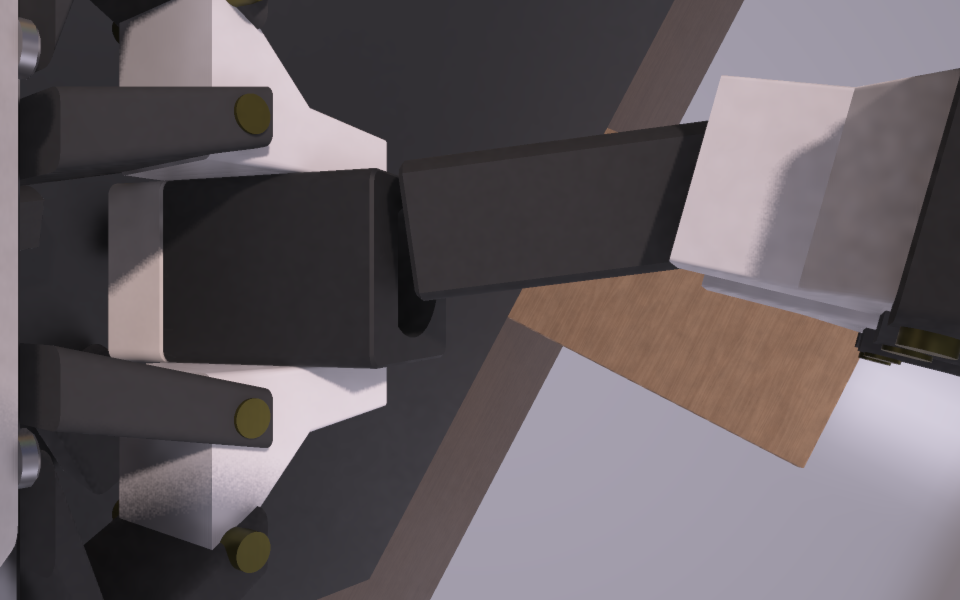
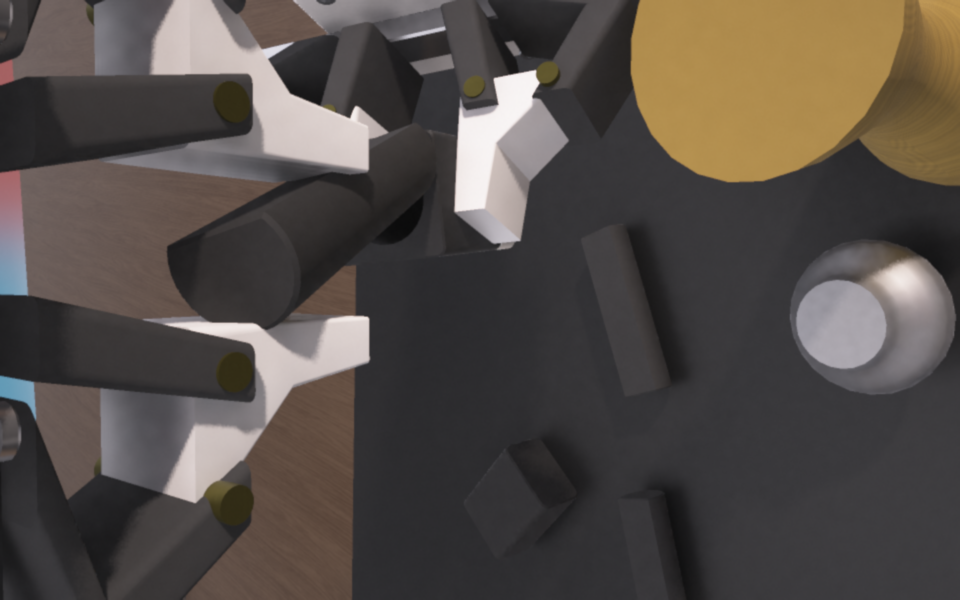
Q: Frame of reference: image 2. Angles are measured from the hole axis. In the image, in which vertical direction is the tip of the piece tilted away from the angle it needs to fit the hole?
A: Up
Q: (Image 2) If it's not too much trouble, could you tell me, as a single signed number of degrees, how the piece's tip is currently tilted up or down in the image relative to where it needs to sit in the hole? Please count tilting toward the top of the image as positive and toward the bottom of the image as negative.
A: +15°
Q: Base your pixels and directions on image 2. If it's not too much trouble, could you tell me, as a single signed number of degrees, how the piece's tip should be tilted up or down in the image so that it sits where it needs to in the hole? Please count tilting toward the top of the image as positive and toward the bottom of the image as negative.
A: -15°
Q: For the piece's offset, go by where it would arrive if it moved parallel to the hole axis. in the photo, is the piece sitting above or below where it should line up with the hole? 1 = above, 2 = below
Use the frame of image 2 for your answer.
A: 1
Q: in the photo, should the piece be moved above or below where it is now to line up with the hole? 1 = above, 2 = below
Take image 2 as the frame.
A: 2
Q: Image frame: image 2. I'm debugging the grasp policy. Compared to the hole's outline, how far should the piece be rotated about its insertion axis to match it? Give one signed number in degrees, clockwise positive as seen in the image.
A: 10°
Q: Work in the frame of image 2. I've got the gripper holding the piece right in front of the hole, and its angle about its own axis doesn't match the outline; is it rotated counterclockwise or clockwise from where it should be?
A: It's rotated 10° counterclockwise from where it should be.
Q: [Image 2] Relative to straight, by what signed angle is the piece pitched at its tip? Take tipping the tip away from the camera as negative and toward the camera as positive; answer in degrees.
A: -10°
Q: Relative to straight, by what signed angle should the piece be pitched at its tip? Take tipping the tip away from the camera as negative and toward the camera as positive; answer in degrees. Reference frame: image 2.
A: +10°
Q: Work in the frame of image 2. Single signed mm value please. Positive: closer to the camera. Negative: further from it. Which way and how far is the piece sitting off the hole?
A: 3
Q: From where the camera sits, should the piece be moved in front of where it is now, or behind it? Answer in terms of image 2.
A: behind
